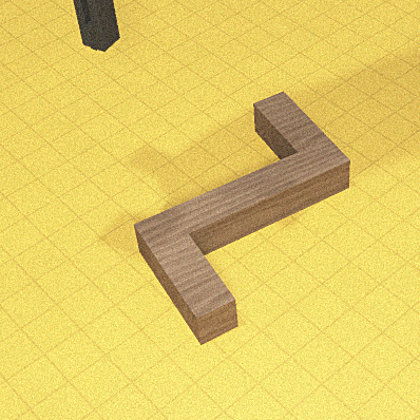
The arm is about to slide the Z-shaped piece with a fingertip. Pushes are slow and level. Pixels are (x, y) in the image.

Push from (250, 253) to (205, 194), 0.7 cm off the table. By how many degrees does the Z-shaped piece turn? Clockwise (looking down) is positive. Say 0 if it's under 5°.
24

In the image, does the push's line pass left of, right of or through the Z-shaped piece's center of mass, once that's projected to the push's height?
Left of it

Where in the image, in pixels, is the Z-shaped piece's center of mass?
(246, 205)
